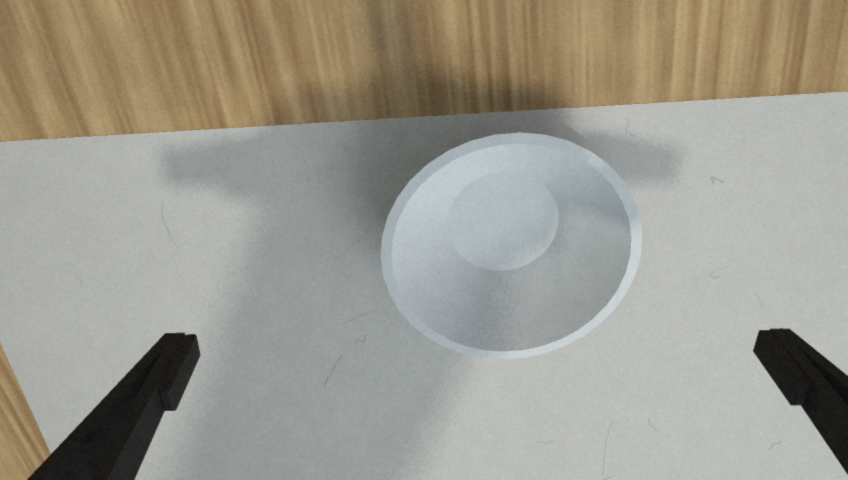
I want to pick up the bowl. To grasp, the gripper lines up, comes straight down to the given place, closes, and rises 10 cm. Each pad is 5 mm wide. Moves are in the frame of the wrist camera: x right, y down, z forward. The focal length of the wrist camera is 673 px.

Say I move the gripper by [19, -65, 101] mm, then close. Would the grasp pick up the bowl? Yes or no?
No
